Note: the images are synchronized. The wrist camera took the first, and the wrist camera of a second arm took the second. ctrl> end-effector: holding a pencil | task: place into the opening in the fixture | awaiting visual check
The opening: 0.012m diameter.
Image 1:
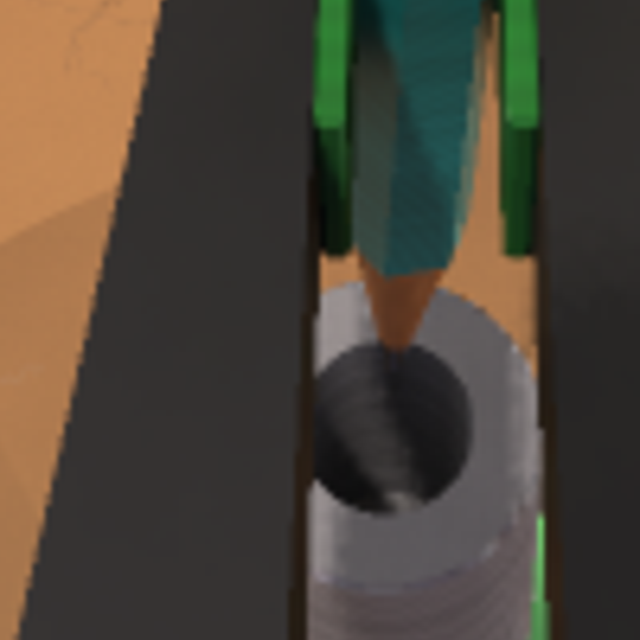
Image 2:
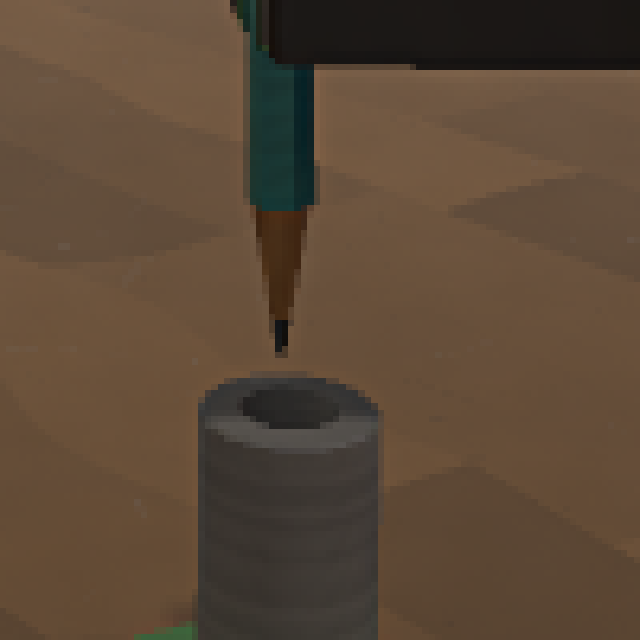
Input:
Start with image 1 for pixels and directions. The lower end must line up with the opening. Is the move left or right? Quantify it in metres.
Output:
0.0005 m left

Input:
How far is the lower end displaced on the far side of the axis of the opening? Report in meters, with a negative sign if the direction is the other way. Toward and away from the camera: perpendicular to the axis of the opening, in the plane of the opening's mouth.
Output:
0.0010

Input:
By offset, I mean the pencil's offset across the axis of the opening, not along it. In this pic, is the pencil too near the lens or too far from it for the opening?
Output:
Too far

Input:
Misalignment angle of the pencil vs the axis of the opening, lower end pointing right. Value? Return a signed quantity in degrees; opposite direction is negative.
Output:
-3

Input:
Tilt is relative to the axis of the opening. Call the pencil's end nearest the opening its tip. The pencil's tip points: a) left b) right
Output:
a
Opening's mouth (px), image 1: (386, 424)
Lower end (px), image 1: (392, 365)
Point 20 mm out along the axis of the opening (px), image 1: (383, 277)
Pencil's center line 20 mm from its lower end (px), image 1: (406, 208)
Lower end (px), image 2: (280, 356)
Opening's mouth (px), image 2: (289, 408)
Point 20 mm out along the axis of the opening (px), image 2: (291, 247)
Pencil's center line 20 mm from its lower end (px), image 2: (280, 191)
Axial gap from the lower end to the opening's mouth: 0.0064 m
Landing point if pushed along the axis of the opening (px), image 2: (280, 407)
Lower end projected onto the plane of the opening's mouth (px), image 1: (393, 410)
